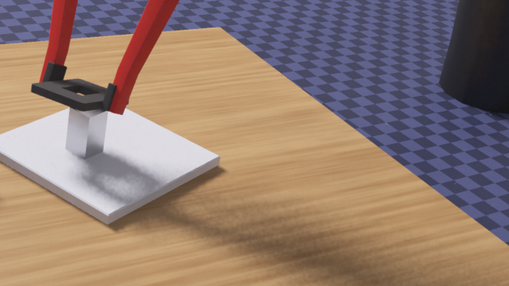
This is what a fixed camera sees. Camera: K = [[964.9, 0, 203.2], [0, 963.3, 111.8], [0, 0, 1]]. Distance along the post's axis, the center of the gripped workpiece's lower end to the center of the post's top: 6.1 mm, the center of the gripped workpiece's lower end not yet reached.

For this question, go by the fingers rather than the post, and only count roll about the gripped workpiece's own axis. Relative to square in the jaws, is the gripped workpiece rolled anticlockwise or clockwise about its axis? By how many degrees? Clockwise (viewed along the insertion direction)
0.0°
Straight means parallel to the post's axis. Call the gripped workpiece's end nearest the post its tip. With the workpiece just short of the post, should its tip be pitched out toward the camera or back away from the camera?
Back away from the camera
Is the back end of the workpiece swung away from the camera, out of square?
Yes
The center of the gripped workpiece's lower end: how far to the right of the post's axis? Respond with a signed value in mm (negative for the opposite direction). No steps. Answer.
-5.9
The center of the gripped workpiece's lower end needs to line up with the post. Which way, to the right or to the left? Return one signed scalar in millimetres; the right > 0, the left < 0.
5.9
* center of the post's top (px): [89, 108]
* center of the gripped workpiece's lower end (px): [79, 98]
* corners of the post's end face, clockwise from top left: [69, 107], [88, 99], [108, 110], [89, 117]
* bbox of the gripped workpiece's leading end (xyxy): [29, 85, 129, 112]
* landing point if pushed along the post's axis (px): [78, 107]
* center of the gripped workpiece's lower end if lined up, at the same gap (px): [90, 99]
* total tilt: 12.5°
